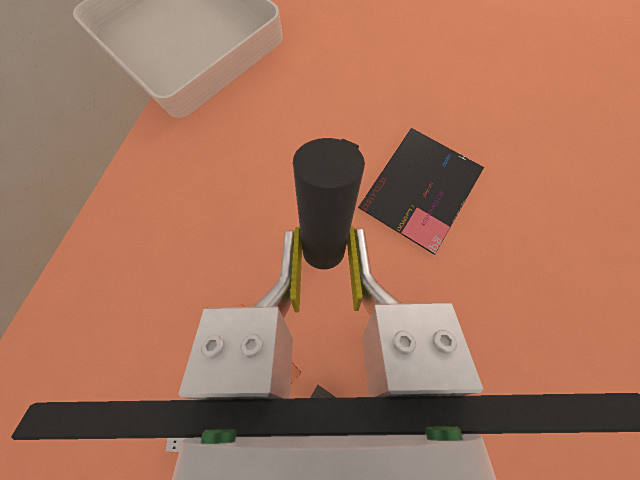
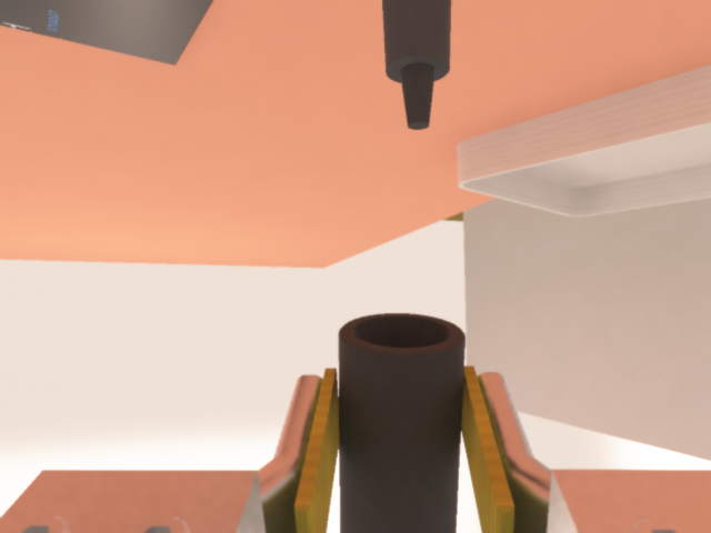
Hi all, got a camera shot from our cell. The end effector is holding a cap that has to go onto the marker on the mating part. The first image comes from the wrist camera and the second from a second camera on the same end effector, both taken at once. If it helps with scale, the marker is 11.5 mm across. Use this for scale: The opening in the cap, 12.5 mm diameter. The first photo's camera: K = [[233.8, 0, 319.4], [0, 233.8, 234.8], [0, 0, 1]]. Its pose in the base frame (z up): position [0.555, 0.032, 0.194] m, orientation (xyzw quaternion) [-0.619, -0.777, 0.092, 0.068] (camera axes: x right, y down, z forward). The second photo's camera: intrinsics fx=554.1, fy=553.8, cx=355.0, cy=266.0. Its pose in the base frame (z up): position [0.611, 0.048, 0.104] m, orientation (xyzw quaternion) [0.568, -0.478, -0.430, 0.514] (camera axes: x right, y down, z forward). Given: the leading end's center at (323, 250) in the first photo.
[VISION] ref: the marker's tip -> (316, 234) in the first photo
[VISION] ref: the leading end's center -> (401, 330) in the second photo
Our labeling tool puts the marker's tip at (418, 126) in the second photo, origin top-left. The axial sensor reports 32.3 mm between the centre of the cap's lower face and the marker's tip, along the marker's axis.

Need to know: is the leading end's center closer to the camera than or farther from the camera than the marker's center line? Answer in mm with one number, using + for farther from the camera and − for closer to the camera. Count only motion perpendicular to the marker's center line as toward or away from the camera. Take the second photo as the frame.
-14
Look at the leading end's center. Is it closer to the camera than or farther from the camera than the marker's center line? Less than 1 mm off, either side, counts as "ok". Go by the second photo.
Closer
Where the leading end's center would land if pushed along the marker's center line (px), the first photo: (323, 260)
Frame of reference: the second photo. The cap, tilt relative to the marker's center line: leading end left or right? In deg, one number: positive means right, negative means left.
2
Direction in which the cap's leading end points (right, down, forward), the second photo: [0.00, -0.98, -0.21]
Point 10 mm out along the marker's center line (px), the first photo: (316, 229)
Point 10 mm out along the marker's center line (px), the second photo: (419, 187)
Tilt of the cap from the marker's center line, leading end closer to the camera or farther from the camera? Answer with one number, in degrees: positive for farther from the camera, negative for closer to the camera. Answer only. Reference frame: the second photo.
-18
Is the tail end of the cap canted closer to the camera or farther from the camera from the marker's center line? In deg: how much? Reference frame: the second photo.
18 degrees farther
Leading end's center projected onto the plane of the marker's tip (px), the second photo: (398, 90)
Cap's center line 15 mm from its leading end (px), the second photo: (399, 436)
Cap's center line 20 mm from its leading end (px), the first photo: (325, 220)
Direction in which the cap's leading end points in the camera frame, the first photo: [-0.01, 0.52, 0.86]
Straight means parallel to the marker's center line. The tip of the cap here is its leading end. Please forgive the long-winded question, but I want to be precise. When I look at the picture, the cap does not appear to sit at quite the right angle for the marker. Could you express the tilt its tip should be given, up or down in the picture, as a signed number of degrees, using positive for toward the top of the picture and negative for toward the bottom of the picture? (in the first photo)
+18°
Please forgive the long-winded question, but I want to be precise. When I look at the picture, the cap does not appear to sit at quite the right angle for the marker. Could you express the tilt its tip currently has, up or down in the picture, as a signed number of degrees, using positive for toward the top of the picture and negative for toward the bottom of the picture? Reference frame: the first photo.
-18°
